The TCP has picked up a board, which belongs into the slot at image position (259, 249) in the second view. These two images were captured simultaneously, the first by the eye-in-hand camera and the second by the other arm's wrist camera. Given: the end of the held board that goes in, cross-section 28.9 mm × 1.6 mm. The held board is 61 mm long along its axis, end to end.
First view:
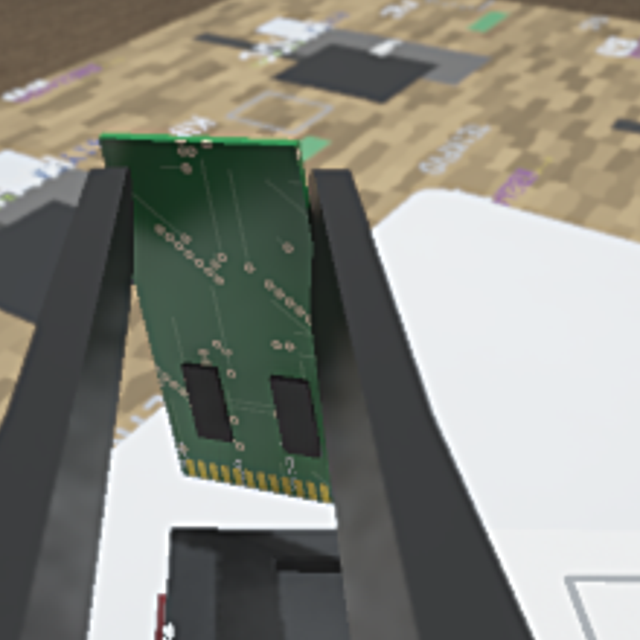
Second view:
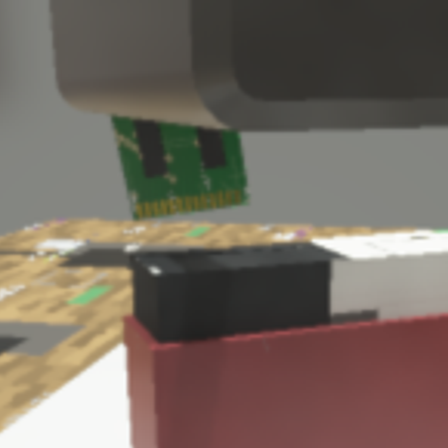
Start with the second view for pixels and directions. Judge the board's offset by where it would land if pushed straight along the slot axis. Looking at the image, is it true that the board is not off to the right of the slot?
Yes

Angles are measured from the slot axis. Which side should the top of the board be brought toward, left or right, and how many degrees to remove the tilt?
Right, 9°

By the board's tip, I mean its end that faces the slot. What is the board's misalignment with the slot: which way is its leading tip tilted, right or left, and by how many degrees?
Right, 9 degrees

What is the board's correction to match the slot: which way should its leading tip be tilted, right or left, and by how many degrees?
Left, 9 degrees

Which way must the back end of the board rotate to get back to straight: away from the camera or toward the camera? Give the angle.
Away from the camera, 6°
